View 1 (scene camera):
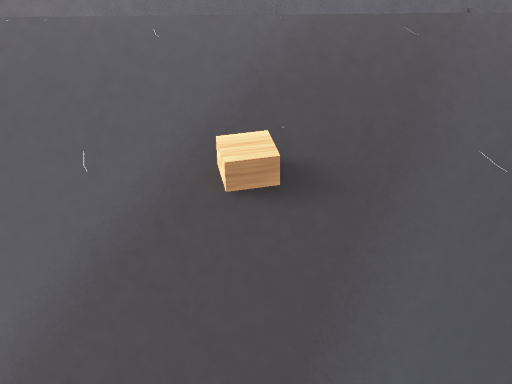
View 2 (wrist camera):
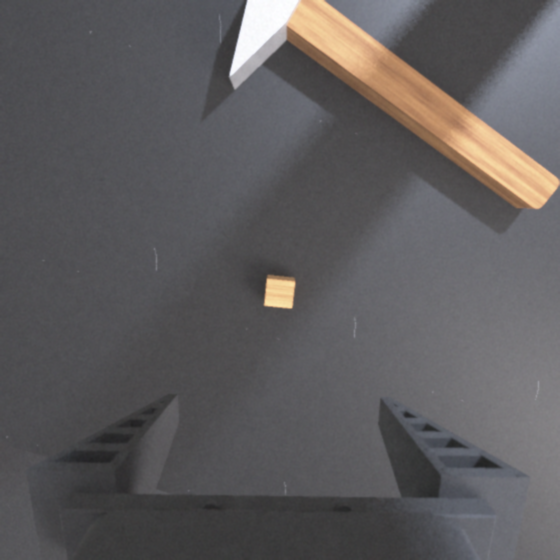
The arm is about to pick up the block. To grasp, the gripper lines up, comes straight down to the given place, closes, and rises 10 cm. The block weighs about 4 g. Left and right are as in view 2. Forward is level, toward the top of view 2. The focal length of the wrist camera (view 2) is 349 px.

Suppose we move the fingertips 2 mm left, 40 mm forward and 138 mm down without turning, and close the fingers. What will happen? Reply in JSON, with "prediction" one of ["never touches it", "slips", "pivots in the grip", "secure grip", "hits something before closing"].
{"prediction": "never touches it"}
